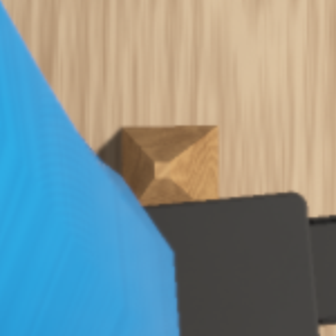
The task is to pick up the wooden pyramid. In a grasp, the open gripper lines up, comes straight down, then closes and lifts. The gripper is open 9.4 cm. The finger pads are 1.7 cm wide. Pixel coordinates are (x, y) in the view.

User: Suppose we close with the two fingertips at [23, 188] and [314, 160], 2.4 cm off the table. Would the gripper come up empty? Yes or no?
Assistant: No
